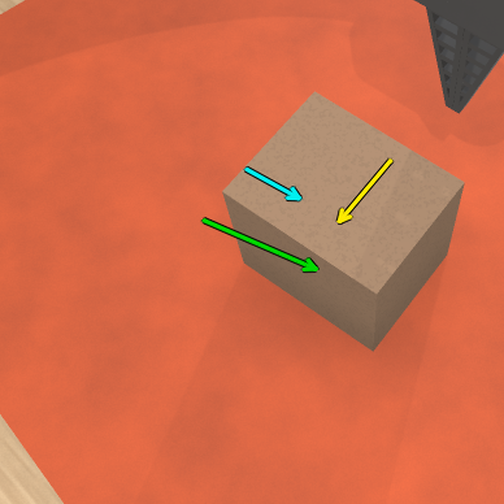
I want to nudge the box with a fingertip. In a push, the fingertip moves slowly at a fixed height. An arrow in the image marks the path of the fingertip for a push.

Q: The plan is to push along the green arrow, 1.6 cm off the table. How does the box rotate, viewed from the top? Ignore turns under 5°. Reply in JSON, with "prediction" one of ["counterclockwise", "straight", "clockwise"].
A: {"prediction": "counterclockwise"}

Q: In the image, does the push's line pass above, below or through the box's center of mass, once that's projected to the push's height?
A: Below it

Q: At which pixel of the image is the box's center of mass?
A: [344, 226]

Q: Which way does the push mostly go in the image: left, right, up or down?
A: right
